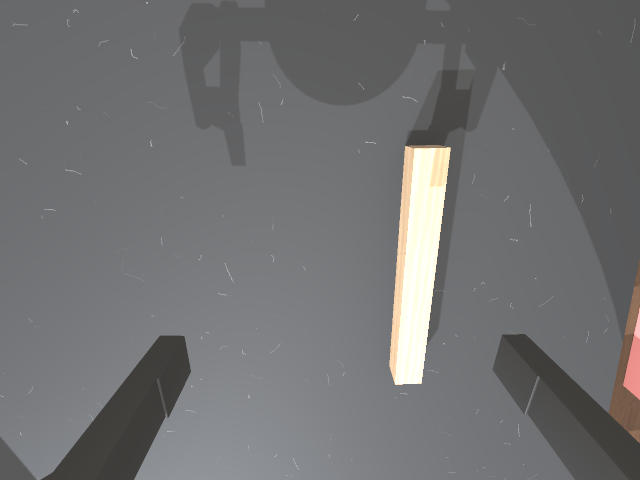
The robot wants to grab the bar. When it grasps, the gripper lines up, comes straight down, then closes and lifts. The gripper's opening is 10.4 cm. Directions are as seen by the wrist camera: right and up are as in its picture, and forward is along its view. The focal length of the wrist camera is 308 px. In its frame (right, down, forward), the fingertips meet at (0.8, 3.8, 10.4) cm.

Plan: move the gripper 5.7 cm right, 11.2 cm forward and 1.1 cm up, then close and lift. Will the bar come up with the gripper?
Yes.

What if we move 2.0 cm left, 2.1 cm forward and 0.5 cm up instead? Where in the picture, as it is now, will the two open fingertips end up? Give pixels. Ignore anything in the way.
(159, 322) and (417, 321)

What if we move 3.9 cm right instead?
(304, 353) and (611, 352)

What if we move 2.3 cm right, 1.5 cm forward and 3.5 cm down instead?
(265, 432) and (535, 430)

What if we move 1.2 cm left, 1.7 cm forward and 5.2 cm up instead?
(177, 204) and (442, 205)
